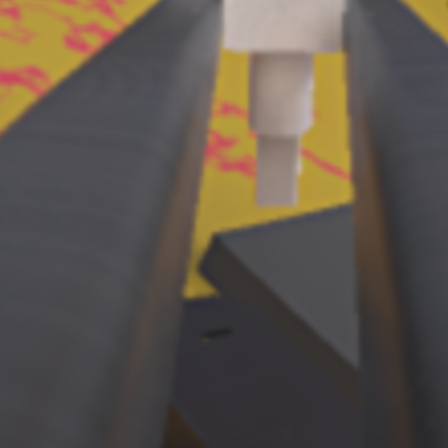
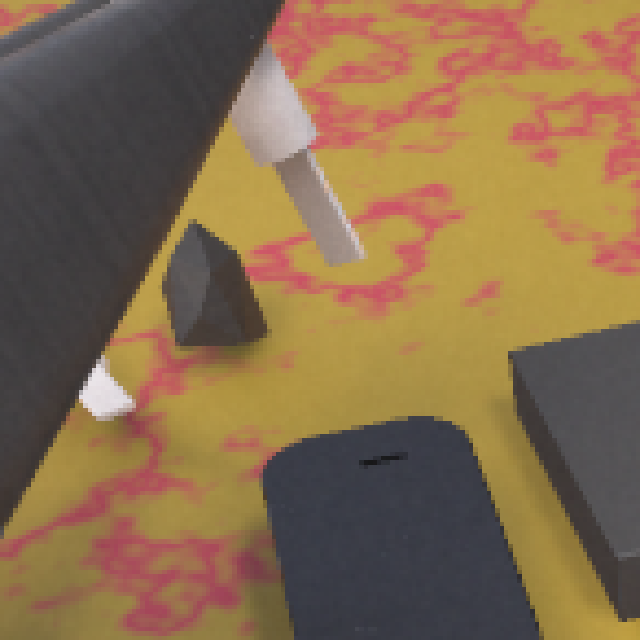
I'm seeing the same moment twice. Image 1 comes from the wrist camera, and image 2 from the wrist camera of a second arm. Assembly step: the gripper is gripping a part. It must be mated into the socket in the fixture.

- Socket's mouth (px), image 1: (216, 333)
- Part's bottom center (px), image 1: (275, 203)
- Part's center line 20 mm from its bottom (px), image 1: (280, 95)
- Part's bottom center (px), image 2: (347, 260)
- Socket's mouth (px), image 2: (383, 459)
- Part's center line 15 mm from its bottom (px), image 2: (286, 148)
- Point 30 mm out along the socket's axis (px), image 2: (344, 246)
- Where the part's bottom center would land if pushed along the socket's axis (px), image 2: (383, 454)
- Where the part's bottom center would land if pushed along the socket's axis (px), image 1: (213, 328)
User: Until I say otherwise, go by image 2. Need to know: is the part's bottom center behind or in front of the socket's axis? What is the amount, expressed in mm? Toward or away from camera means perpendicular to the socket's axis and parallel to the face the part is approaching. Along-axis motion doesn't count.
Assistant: Behind, 1.2 mm
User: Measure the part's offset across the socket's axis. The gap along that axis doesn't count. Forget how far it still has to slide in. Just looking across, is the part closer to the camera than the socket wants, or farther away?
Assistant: farther away
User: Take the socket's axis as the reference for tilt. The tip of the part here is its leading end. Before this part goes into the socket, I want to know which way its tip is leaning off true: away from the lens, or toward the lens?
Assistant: Toward the lens
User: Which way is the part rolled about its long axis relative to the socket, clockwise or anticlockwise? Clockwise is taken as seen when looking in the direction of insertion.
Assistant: Clockwise
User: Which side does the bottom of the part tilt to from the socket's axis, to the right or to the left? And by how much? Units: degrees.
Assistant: Right, 19°
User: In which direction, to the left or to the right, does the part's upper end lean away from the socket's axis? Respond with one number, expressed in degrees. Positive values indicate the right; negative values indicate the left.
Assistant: -19
